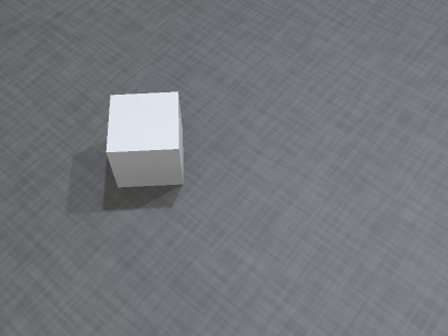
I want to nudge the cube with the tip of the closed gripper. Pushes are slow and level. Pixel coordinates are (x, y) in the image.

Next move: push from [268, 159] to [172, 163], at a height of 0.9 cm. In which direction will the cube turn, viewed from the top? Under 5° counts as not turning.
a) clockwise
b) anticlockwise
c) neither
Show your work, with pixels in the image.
In the image, it goes mostly left.
The center of mass is at [147, 140]. Projected to the push's height, it's at [148, 144].
The push's line passes below the center of mass.
Pushing left, below the center of mass, turns it clockwise.
Answer: a
